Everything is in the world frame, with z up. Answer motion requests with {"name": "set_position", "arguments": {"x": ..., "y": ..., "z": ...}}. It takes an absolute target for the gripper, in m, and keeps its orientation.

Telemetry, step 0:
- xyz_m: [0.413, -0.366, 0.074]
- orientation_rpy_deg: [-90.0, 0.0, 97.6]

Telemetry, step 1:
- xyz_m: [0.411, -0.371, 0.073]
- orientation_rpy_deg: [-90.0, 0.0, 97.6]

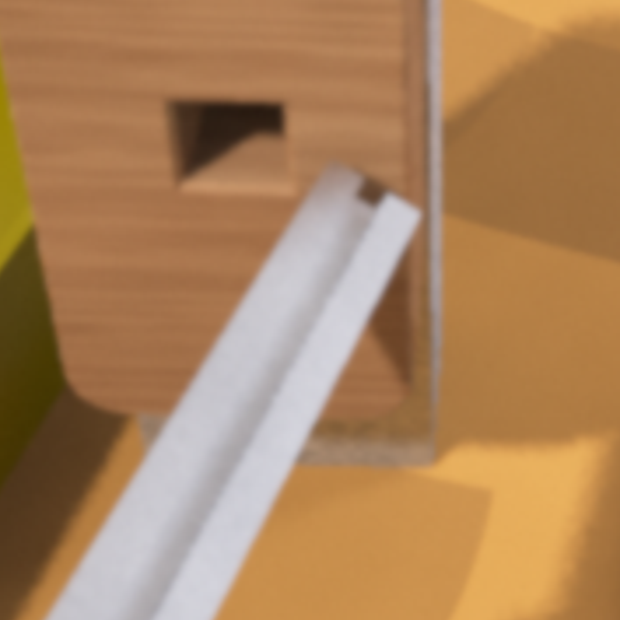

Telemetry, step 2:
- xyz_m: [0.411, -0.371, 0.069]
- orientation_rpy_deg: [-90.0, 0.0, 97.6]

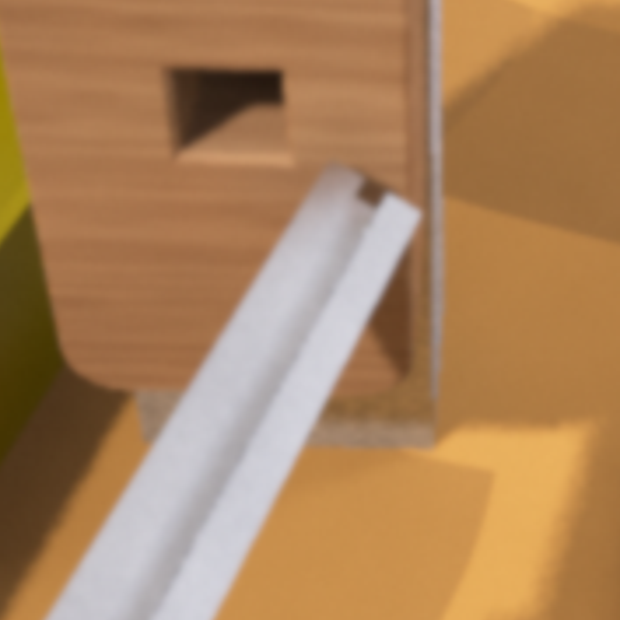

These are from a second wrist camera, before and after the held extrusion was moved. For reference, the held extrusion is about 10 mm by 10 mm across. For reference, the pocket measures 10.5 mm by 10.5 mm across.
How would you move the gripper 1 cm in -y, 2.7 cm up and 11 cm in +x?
{"name": "set_position", "arguments": {"x": 0.521, "y": -0.381, "z": 0.096}}
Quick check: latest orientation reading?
[-90.0, 0.0, 97.6]
